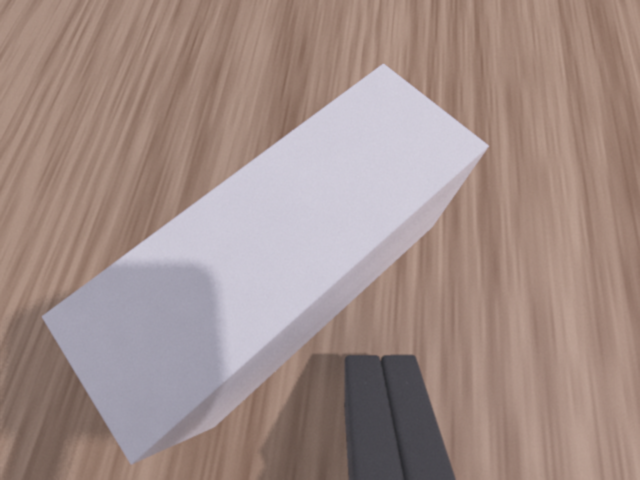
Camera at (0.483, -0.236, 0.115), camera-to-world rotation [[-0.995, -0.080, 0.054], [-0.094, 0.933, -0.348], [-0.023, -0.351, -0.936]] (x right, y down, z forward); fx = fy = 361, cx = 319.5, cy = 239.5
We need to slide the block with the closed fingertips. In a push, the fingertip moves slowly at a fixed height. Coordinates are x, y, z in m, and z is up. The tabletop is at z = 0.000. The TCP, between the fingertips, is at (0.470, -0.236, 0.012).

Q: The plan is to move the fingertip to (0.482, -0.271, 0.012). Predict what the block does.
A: It slides, and turns counterclockwise by about 25° (seen from above).

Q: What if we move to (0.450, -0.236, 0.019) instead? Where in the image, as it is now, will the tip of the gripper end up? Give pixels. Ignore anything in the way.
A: (464, 391)

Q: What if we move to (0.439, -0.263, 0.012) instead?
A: (488, 289)

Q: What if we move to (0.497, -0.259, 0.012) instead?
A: (285, 286)

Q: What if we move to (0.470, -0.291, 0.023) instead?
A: (390, 178)
